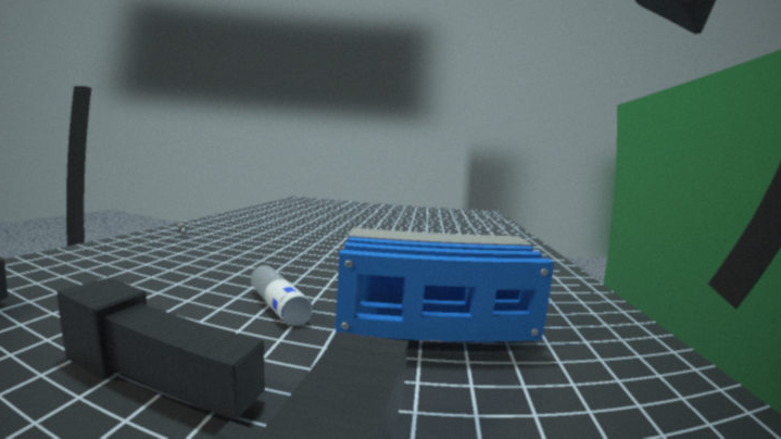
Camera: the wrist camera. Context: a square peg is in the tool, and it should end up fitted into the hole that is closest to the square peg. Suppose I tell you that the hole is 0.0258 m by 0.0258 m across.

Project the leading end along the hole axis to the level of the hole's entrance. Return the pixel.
(380, 302)
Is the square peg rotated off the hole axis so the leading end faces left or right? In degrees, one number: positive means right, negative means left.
9
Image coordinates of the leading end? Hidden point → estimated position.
(371, 365)
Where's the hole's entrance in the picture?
(380, 298)
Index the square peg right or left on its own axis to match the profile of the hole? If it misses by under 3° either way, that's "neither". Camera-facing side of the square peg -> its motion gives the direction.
neither
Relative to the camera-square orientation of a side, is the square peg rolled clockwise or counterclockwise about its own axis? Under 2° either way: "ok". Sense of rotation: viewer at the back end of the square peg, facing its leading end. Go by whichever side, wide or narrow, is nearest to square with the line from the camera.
Counterclockwise
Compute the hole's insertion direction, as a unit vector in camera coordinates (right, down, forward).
[0.09, 0.05, 1.00]
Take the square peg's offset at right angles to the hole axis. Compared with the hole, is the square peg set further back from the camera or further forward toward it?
Further back
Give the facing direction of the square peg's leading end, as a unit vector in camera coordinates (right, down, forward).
[0.24, 0.03, 0.97]
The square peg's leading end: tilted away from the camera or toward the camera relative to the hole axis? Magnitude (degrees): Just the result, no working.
Toward, 2°
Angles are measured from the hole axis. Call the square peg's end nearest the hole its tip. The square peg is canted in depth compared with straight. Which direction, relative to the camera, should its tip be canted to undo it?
Away from the camera
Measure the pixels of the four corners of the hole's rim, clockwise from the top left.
(357, 273), (406, 277), (402, 322), (354, 318)
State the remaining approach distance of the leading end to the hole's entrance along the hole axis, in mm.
71 mm
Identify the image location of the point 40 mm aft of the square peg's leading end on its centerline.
(341, 427)
